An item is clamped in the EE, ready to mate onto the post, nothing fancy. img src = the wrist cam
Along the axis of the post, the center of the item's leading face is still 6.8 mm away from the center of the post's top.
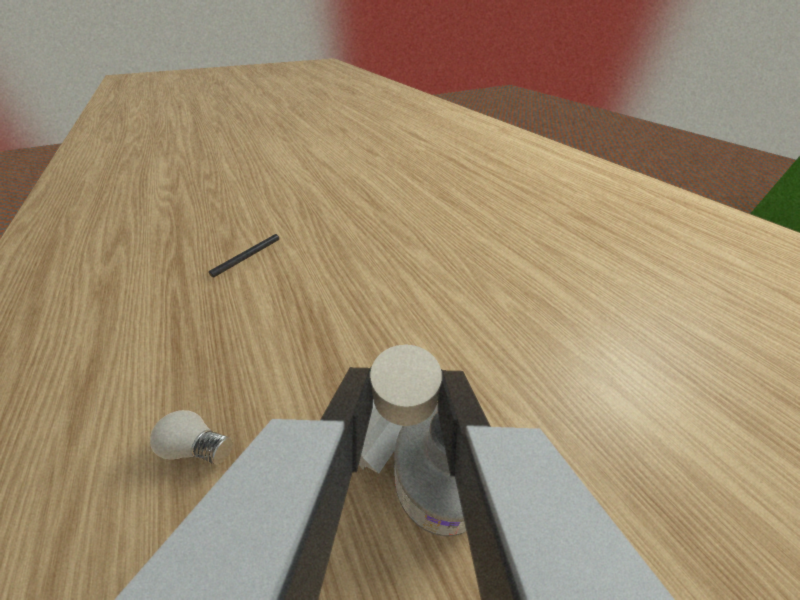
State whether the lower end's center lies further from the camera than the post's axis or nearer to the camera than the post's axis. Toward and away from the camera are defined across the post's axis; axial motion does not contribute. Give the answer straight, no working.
Further
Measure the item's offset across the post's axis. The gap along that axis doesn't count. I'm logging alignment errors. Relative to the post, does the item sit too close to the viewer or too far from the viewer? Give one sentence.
It sits too far from the viewer.
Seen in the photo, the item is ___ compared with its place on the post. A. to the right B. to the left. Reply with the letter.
B
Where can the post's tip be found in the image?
[456, 430]
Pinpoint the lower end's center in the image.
[405, 394]
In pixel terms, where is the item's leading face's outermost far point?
[411, 367]
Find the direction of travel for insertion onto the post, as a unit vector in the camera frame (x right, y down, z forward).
[0.00, 0.72, 0.70]
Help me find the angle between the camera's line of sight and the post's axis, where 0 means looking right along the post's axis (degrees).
25°
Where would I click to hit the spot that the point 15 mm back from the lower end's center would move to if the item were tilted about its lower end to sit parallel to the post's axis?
[406, 374]
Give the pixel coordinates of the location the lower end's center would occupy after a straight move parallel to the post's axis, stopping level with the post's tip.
[405, 402]
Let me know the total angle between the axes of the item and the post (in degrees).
0°
